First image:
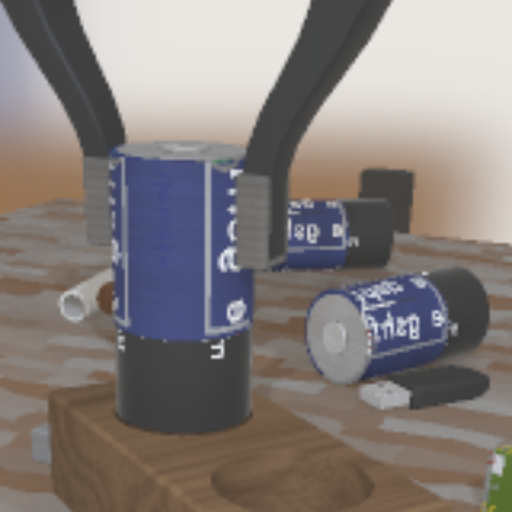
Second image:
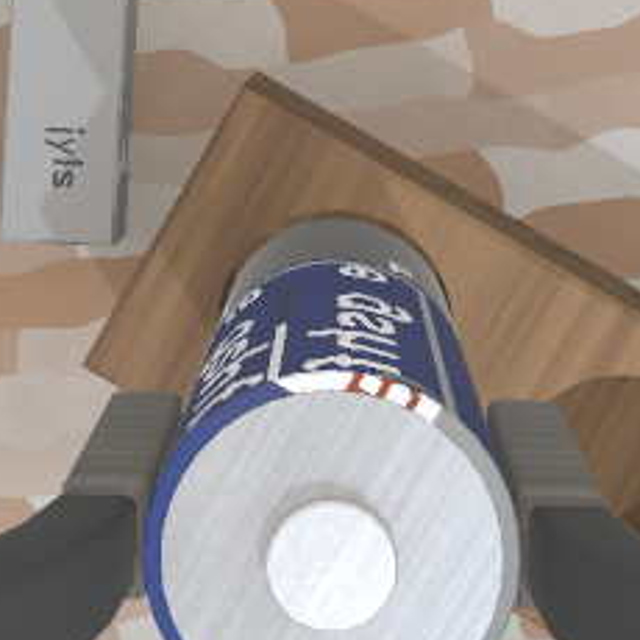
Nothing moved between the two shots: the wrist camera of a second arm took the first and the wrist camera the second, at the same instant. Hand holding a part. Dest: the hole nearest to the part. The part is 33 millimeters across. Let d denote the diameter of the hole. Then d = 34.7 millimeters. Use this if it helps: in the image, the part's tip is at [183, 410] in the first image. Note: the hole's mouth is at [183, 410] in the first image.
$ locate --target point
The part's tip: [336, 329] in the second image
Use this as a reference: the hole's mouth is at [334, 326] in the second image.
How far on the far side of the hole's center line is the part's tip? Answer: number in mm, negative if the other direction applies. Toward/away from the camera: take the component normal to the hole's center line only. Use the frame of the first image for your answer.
-0.5

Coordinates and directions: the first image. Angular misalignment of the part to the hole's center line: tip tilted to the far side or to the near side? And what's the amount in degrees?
0°

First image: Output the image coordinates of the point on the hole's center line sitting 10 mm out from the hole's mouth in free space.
[183, 371]

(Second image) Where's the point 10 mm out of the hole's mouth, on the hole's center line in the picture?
[334, 350]

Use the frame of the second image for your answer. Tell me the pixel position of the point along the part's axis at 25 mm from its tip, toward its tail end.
[335, 396]

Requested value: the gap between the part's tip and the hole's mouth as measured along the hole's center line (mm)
0.2

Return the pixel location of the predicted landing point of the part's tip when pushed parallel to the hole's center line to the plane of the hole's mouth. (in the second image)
[336, 329]

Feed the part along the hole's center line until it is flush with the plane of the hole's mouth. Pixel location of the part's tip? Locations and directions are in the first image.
[183, 410]

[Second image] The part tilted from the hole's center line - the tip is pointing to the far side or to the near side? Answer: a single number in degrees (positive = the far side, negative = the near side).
0
